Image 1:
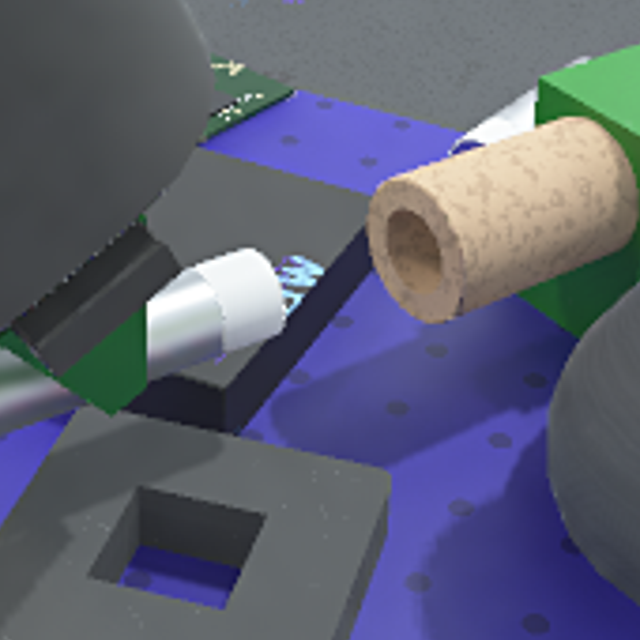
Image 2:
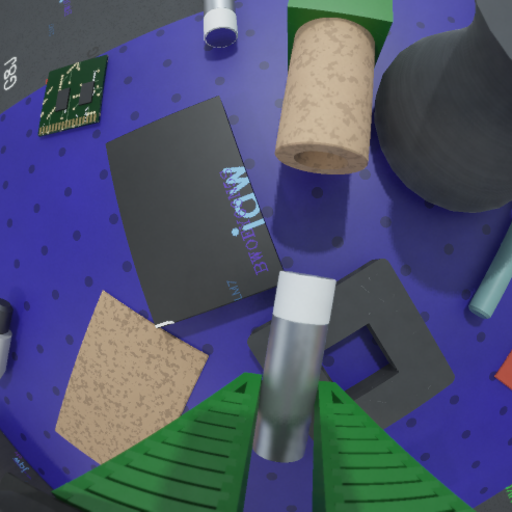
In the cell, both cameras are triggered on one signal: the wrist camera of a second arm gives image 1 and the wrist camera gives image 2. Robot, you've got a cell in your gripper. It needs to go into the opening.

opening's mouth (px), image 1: (413, 252)
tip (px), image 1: (262, 291)
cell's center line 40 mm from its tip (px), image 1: (30, 373)
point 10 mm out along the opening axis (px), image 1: (366, 269)
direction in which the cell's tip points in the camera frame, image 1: [0.82, -0.29, 0.49]
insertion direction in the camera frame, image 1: [0.80, -0.30, 0.53]
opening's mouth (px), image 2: (321, 161)
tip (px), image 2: (308, 274)
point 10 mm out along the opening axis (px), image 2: (316, 196)
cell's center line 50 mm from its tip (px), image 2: (278, 449)
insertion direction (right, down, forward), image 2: [0.12, -0.97, 0.20]
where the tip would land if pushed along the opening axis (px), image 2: (322, 156)
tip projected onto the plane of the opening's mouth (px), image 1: (415, 234)
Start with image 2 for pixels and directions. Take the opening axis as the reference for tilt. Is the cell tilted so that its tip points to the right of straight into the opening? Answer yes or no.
yes
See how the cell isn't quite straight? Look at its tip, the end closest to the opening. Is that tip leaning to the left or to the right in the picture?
Right
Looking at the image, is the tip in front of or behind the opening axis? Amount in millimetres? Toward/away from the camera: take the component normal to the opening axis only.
in front, 3.5 mm
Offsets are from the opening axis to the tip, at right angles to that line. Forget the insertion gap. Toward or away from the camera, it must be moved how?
Away from the camera
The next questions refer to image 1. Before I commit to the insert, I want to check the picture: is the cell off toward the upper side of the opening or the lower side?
It's off toward the upper side in the picture.
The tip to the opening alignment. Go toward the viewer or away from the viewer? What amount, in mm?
away, 2.3 mm
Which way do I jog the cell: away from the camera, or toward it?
away
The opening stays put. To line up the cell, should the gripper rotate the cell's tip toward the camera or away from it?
Rotate the tip 2.5° away from the camera.
